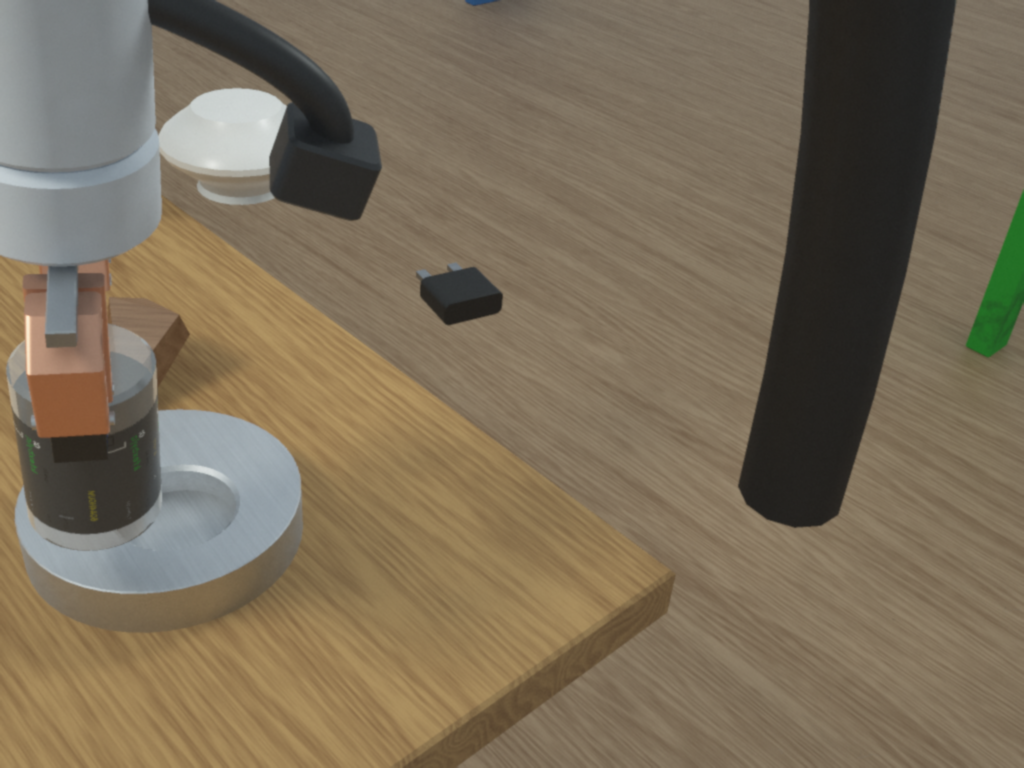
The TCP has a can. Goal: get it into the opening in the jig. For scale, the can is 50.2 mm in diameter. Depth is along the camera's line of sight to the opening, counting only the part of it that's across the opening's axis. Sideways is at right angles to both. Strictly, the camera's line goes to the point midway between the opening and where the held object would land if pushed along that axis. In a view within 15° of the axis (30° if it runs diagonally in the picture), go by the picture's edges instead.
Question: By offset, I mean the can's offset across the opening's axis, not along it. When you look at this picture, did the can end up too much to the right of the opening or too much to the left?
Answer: left
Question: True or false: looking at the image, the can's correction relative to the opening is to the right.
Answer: True
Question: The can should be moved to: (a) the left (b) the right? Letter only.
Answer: b
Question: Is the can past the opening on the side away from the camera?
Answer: No
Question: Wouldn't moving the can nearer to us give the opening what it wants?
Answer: No
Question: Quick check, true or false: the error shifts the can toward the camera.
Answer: True
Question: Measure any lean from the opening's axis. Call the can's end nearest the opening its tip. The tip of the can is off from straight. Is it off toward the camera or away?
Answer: away
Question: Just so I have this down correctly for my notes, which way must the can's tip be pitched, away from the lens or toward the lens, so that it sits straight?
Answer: Toward
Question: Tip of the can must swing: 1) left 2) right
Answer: 2
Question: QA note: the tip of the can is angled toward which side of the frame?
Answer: Left
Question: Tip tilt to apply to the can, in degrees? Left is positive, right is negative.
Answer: -4°
